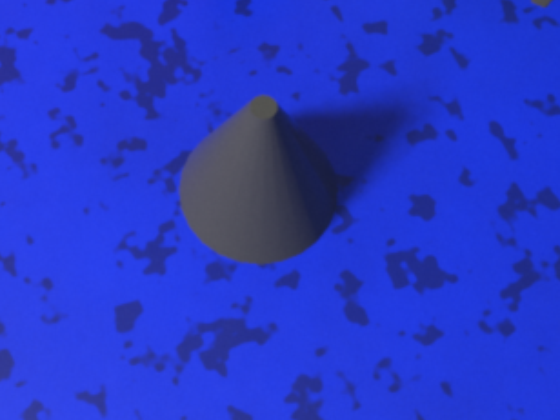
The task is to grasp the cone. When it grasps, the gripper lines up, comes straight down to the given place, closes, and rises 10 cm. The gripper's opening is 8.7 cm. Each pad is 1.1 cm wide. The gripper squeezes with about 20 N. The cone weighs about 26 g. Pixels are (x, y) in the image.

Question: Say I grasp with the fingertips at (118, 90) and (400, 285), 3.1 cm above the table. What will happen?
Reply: A finger catches its edge, and pushes it aside.
